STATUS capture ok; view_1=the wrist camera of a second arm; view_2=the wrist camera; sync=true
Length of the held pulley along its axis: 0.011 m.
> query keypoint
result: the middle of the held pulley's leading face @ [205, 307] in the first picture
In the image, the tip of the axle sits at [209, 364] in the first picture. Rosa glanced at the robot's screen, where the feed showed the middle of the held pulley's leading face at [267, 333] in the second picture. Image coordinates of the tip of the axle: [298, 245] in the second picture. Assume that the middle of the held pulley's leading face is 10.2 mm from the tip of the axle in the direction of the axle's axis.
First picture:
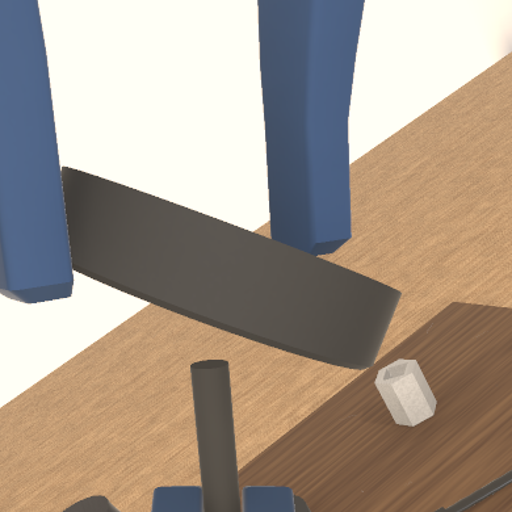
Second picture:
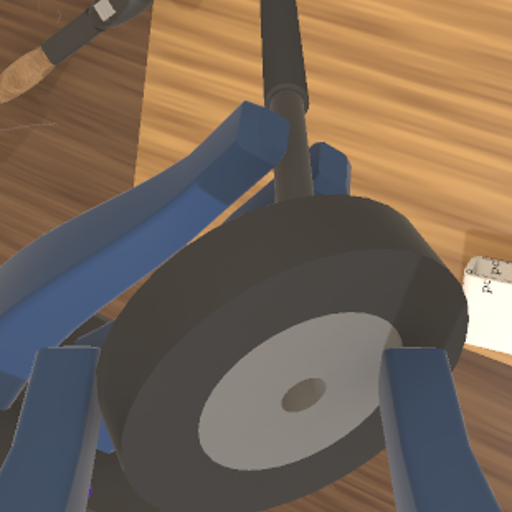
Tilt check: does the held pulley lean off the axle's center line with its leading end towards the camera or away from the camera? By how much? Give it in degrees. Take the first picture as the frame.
towards, 5°

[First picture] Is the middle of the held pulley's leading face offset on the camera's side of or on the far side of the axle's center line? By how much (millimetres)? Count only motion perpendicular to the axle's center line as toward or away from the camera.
camera's side, 8.5 mm

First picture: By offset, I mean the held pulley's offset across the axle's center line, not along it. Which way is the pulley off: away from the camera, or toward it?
toward
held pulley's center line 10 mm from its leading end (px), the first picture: [230, 238]
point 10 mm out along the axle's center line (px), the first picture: [203, 299]
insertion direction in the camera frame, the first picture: [0.08, 0.97, 0.24]
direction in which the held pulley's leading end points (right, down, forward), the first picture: [-0.35, 0.93, 0.14]
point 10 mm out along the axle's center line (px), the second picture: [302, 288]
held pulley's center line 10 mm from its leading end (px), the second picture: [300, 389]
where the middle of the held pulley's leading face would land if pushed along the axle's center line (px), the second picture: [266, 288]
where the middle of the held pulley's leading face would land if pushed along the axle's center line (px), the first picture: [212, 378]

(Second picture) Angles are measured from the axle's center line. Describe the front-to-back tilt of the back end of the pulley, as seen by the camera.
Leaning away from the camera
